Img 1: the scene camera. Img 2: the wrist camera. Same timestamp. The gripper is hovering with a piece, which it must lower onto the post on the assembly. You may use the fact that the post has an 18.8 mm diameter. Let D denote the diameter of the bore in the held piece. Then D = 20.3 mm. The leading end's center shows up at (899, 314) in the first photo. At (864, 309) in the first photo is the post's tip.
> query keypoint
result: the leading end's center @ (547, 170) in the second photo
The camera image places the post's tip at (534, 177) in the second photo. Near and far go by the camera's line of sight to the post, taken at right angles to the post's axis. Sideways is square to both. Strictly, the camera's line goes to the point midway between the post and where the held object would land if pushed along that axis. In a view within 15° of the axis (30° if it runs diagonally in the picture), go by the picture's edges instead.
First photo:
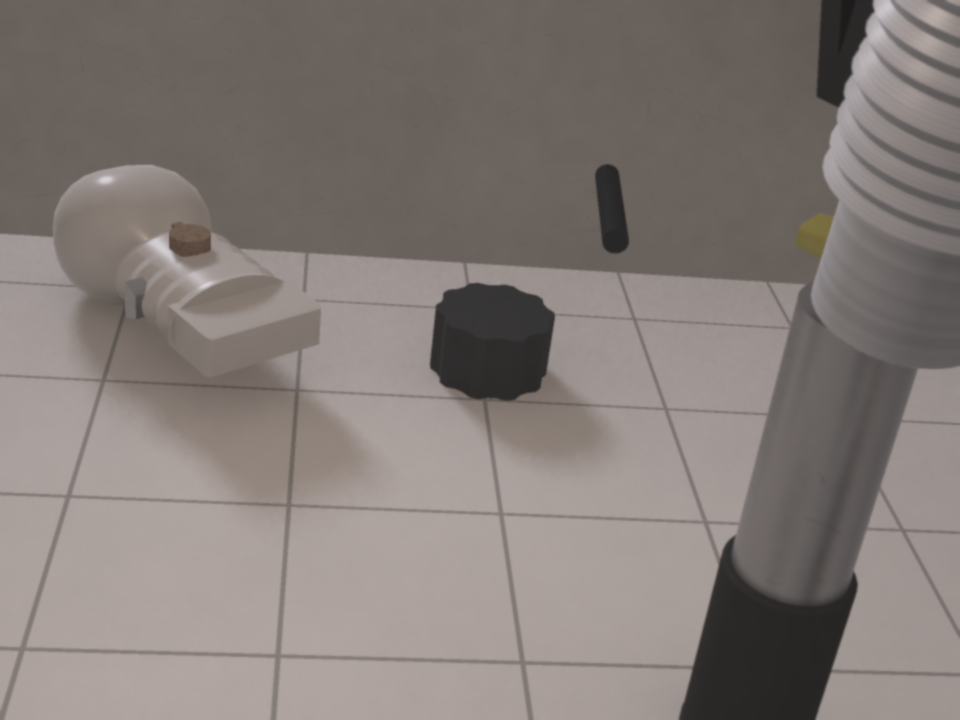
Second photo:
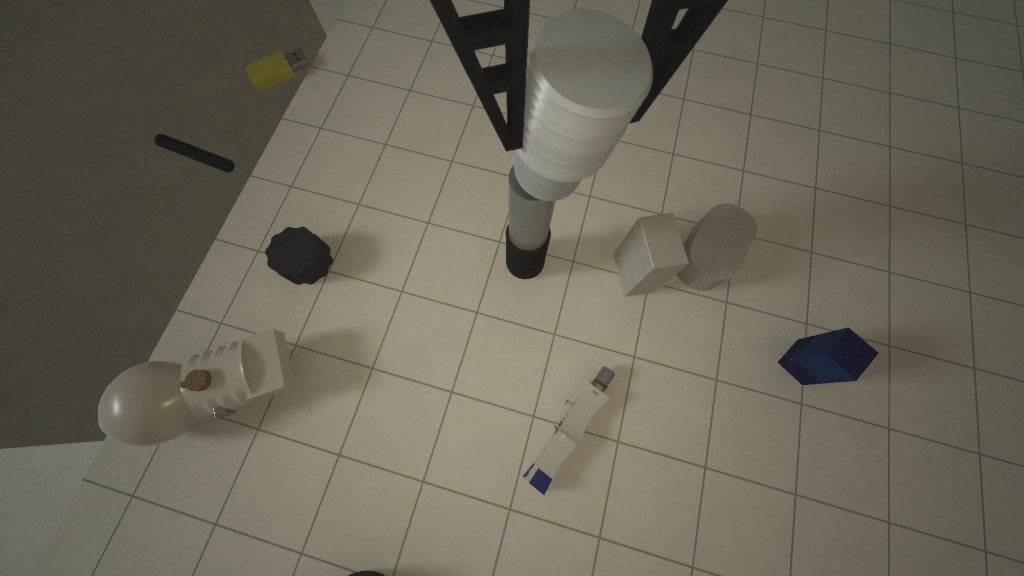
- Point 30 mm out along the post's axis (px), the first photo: (922, 109)
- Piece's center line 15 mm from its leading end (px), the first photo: (932, 223)
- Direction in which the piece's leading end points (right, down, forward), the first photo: [-0.10, 0.78, 0.62]
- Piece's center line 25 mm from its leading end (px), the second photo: (565, 126)
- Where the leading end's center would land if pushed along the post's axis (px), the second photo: (547, 172)
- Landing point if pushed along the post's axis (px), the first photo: (896, 325)
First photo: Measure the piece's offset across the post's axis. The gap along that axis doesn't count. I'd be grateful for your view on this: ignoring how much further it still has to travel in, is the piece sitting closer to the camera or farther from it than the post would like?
closer
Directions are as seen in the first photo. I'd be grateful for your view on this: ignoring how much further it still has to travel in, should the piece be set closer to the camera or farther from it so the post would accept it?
farther
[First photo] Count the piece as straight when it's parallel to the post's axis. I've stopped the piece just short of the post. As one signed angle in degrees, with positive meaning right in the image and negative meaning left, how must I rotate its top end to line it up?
-2°
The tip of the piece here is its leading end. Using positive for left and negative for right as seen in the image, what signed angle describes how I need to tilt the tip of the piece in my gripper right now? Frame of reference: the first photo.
-2°
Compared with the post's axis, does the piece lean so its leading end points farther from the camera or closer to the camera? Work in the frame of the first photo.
Farther
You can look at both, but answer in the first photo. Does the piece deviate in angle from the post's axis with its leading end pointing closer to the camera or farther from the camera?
Farther
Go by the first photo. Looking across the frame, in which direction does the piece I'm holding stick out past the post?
To the right.
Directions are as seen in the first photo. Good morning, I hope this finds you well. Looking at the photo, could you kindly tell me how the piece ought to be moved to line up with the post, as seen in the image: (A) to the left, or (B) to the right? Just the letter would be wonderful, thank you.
A
